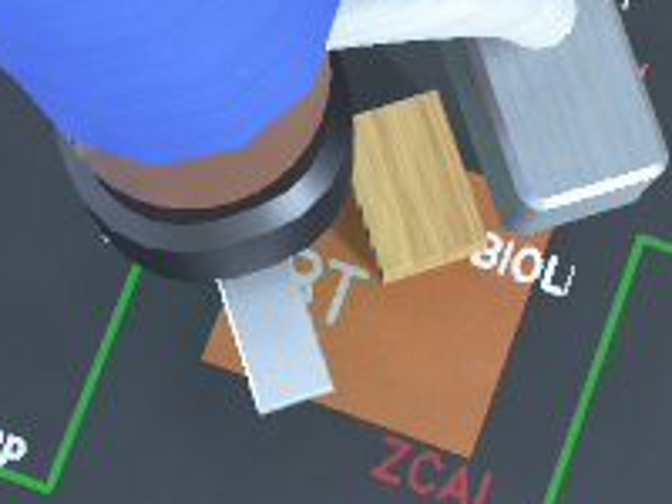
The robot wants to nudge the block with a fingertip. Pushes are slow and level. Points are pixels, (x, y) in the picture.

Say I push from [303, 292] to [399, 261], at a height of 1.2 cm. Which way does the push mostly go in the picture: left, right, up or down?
right

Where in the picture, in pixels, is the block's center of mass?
[410, 187]

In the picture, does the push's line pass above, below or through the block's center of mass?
Below it

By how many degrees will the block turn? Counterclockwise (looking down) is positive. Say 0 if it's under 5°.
15
